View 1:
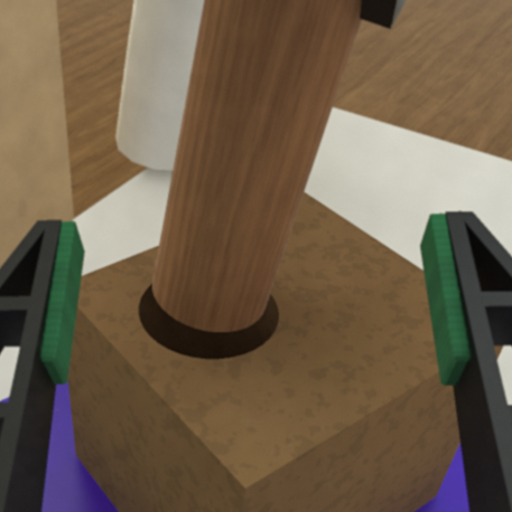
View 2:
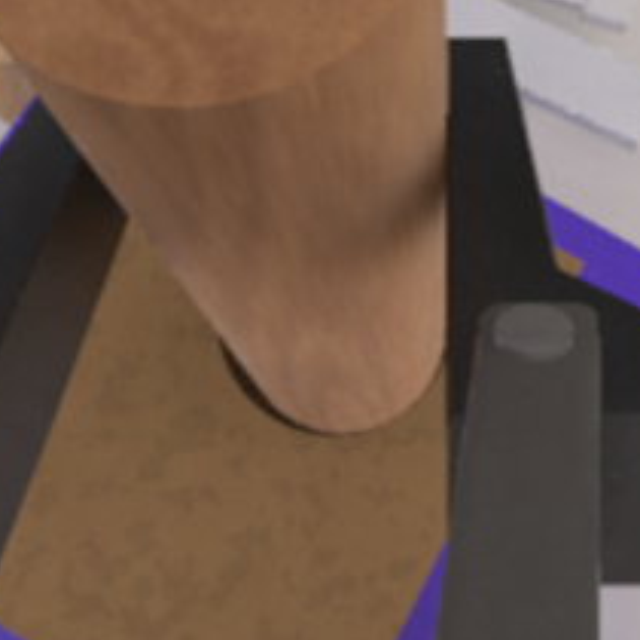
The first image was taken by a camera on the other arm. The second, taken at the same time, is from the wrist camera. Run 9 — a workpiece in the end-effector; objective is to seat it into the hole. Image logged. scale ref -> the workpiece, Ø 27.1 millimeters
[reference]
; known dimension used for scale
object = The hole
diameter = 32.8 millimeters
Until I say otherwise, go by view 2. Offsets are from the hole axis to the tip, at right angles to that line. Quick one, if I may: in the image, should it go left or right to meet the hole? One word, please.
left

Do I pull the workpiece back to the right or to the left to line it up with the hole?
left

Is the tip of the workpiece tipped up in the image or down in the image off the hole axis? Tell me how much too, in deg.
up, 2 degrees

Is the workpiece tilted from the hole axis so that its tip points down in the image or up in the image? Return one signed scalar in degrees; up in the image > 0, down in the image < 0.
+2

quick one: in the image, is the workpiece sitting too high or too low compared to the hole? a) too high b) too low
b

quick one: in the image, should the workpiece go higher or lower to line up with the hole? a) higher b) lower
a

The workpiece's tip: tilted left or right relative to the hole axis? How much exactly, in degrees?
right, 8 degrees

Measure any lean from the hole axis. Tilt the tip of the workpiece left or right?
Left
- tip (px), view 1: (209, 291)
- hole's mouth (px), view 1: (208, 310)
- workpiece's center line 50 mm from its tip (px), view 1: (260, 92)
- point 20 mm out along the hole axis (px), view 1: (213, 239)
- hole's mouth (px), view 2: (335, 314)
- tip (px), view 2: (345, 330)
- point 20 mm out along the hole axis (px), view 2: (345, 276)
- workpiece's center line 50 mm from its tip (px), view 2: (314, 234)
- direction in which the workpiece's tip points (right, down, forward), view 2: [0.00, 0.41, 0.91]
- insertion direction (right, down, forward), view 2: [-0.14, 0.44, 0.89]
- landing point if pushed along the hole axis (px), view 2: (343, 335)
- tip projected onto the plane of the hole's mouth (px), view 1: (208, 301)
